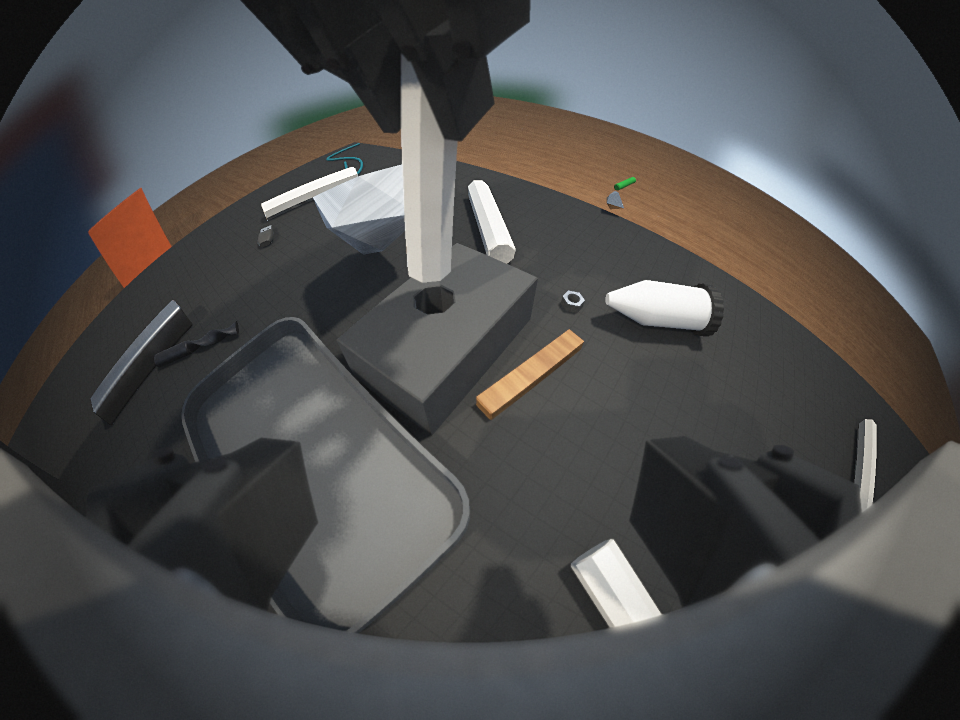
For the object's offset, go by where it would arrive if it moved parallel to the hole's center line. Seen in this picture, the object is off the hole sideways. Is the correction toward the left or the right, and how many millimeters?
Toward the right, 1 mm
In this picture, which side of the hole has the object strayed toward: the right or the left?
It has strayed toward the left.
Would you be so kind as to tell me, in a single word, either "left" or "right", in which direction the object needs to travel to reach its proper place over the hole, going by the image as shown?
right
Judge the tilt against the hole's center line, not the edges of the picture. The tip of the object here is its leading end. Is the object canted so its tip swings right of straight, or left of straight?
Left
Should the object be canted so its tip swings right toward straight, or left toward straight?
Right
